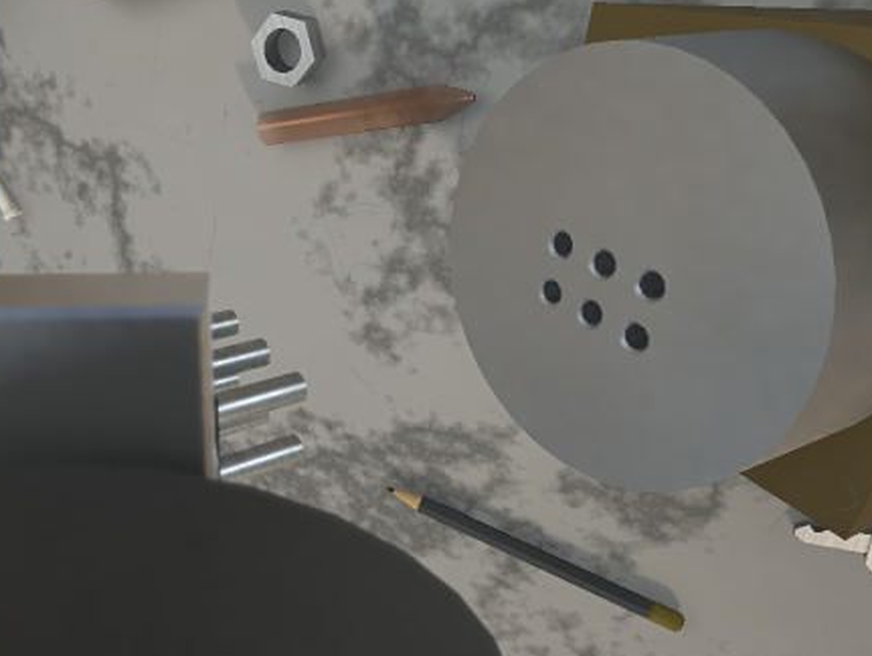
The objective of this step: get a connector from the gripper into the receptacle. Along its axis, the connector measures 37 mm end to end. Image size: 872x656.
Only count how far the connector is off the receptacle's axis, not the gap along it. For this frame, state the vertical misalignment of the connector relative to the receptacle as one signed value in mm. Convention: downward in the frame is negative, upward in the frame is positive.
-1.4 mm

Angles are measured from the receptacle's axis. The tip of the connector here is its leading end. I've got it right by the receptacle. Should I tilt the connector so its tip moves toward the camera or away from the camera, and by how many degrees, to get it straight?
Tip toward the camera, 3°

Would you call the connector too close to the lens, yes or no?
Yes
